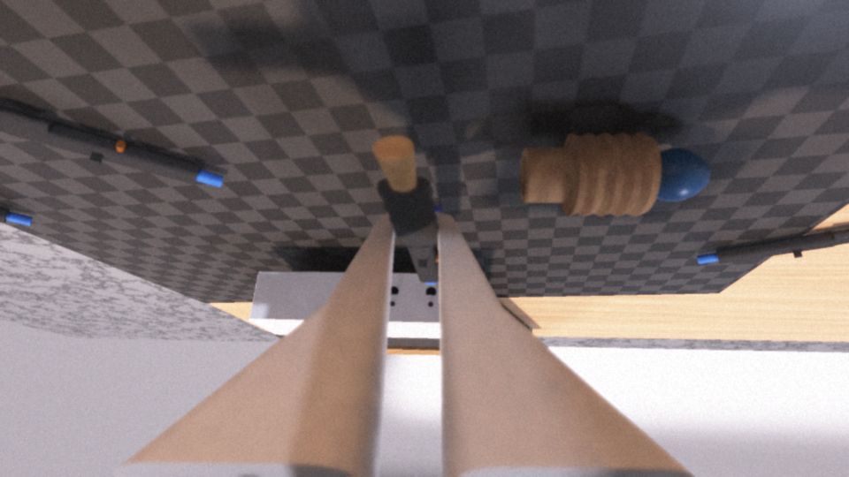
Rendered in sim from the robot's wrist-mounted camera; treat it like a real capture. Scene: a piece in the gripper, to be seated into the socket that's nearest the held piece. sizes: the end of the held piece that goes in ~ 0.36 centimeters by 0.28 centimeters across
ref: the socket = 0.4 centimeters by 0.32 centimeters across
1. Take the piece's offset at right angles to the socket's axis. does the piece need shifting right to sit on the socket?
no
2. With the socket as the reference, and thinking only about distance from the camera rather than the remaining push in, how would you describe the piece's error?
Closer to the camera than the target
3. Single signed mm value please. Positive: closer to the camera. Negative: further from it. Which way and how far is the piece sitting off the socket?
3.5
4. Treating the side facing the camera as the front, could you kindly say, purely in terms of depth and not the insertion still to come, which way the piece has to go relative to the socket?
Toward the back
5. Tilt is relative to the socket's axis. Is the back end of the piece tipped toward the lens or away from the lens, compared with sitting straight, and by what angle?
Toward the lens, 2.1°
